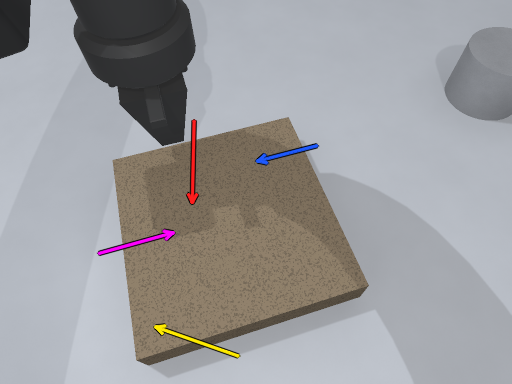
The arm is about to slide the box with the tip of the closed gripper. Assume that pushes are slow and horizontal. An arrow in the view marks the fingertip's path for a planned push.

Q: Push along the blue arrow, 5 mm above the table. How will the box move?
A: It slides, and turns counterclockwise by about 15° (seen from above).
